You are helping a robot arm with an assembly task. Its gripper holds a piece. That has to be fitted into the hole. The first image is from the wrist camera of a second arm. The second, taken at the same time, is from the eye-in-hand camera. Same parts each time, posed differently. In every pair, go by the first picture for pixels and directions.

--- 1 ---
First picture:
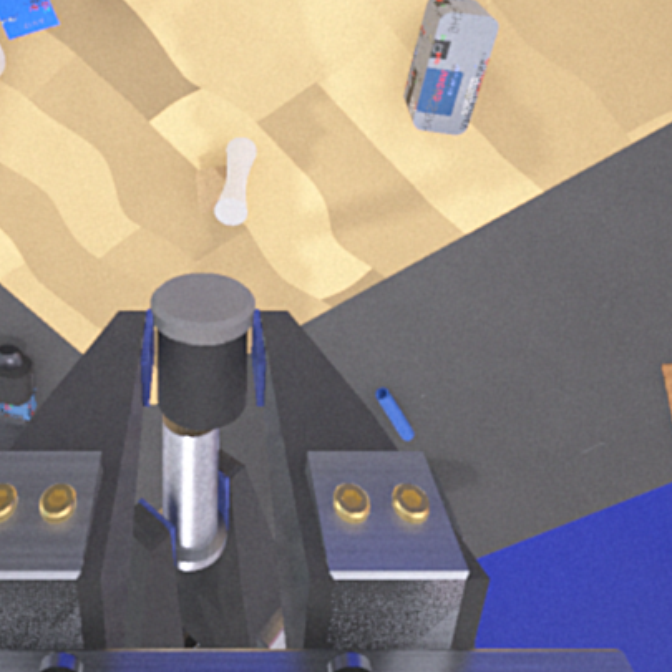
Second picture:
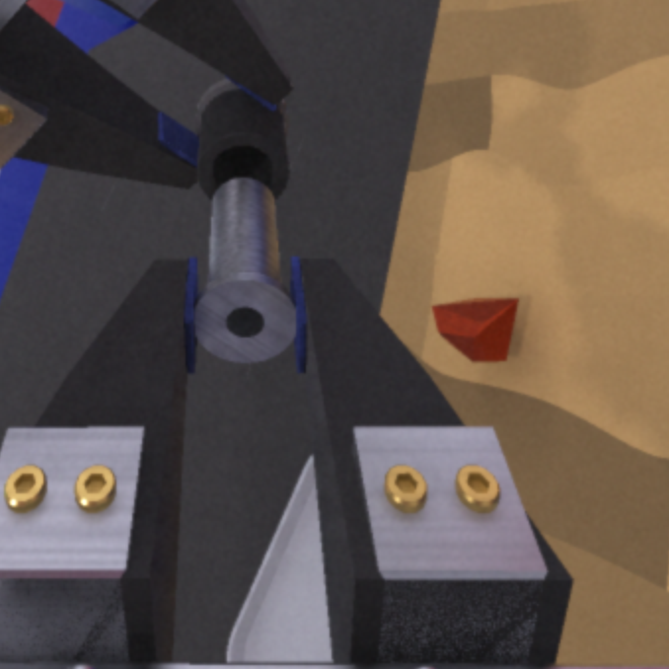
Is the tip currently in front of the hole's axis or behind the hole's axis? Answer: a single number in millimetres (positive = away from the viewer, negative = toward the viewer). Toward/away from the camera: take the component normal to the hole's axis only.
+2.3
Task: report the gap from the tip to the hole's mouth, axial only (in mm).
6.7

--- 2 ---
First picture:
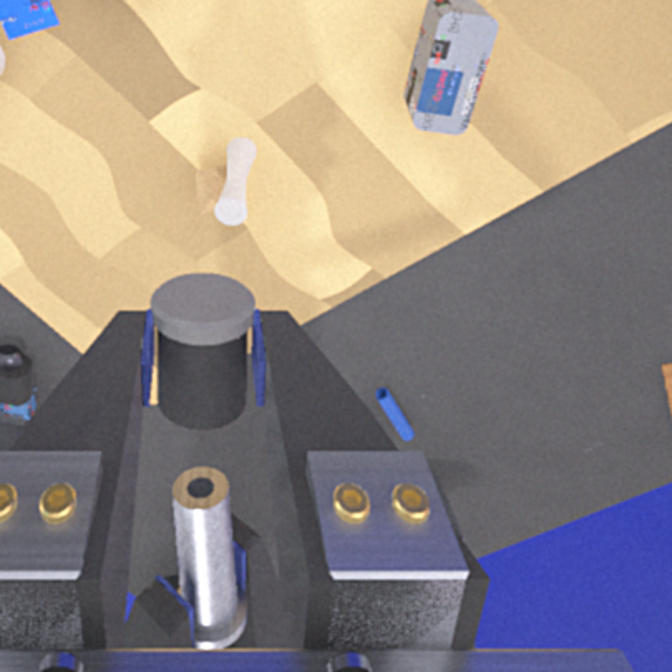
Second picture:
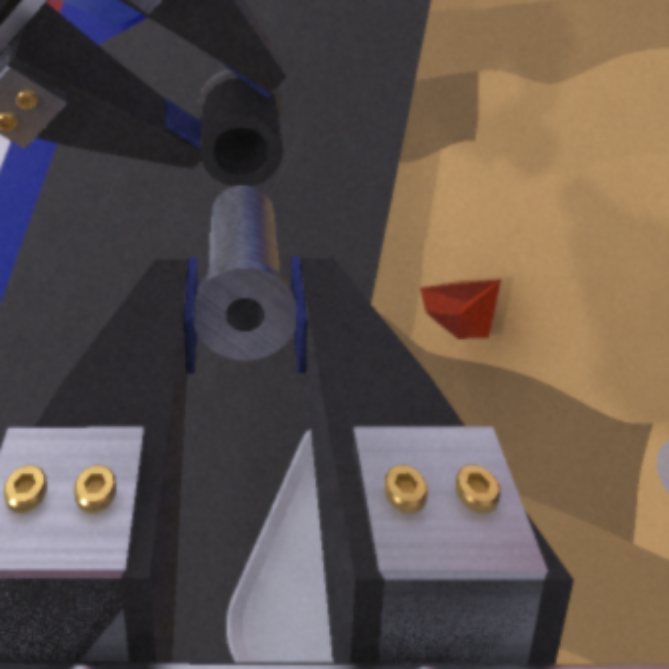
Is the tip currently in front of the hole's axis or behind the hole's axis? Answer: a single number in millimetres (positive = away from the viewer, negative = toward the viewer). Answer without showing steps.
0.0
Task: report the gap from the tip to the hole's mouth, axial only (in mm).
24.5

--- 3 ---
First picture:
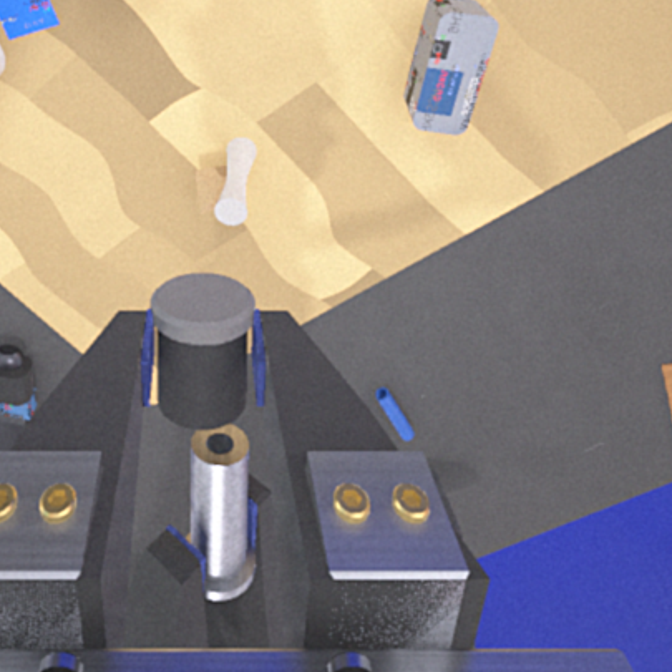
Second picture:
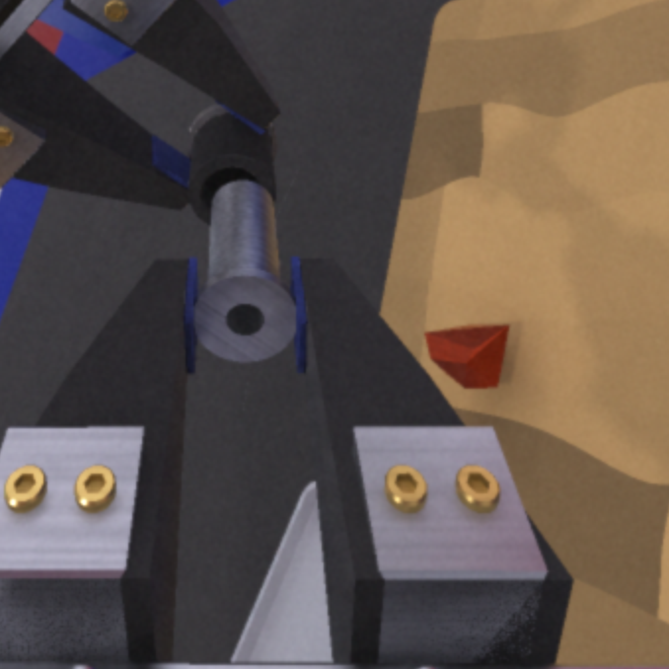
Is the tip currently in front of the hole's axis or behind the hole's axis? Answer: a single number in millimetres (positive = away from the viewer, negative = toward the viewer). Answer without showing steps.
-0.8
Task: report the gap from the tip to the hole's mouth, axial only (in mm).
11.3

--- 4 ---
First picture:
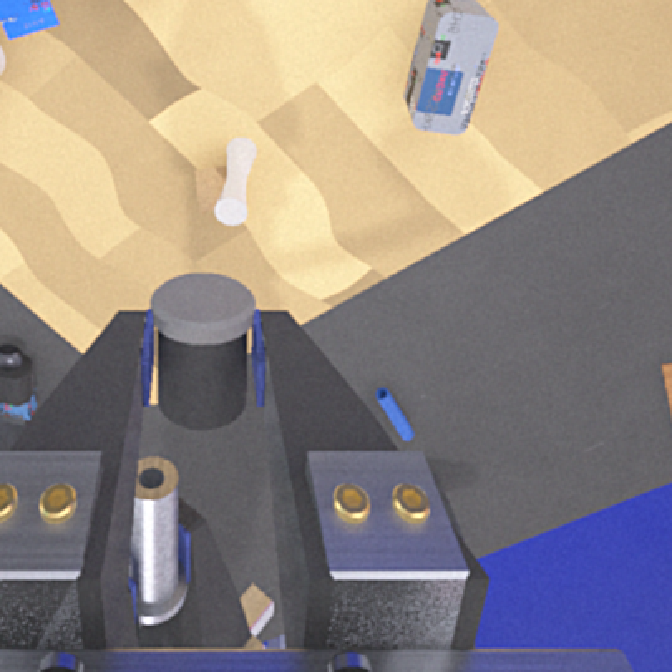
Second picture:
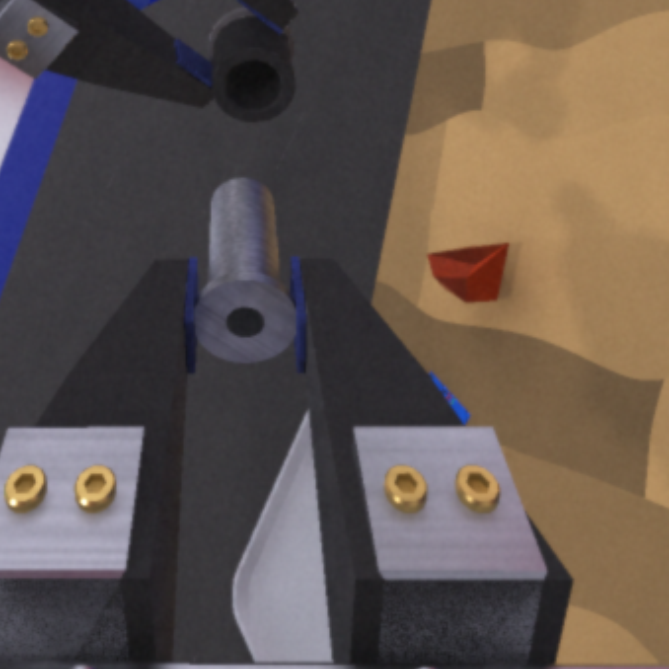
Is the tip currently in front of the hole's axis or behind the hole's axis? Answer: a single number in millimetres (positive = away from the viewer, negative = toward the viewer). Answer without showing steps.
+7.8
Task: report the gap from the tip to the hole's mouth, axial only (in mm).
28.9
